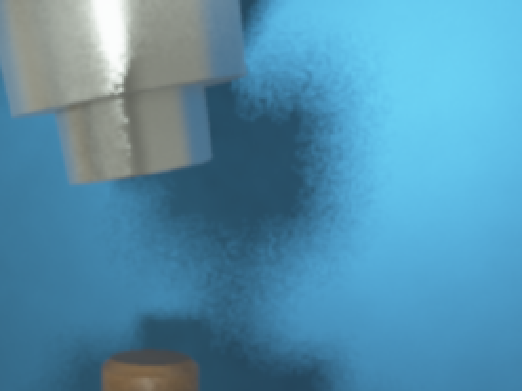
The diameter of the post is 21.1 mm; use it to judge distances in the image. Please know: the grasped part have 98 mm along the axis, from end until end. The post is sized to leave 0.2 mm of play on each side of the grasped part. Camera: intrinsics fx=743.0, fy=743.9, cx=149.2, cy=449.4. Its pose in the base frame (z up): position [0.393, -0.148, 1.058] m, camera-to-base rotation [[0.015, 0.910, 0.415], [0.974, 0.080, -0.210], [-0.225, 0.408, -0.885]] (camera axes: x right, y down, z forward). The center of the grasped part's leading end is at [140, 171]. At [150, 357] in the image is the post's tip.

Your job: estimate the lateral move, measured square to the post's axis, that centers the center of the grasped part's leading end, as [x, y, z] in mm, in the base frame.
[0.0, 2.4, 0.1]

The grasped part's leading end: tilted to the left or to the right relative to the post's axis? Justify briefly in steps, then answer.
Leading end at [140, 171]
20 mm back along its center line: [122, 60]
If it were straight, that would be at [140, 59]
The difference has a component of 17.8 px to the left
At about 5.28 px/mm, that's 17.8 / 5.28 = 3.4 mm
Its tail end leans asin(3.4 / 20) = 10° that way, so its leading end points to the right
Answer: Right

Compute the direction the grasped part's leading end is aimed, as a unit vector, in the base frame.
[0.99, 0.15, -0.02]

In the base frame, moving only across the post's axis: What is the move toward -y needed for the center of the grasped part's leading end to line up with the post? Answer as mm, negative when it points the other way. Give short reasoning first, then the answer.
Move to the right ≈ 2.3 mm, along [0.02, 0.97, -0.23]
Move further from the camera ≈ -0.6 mm, along [0.09, -0.23, -0.97]
y: 2.3 × 0.97 + -0.6 × -0.23 = 2.4 mm
Answer: -2.4

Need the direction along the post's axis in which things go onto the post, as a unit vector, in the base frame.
[1.00, 0.00, 0.10]

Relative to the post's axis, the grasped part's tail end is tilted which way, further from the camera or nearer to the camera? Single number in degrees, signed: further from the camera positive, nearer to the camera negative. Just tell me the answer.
-4

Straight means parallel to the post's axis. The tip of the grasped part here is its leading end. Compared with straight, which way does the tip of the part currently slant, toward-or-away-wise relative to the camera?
Away from the camera
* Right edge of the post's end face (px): [190, 357]
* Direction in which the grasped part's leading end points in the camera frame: [0.16, 0.91, 0.39]

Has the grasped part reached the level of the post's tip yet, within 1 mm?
No
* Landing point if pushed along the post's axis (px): [139, 356]
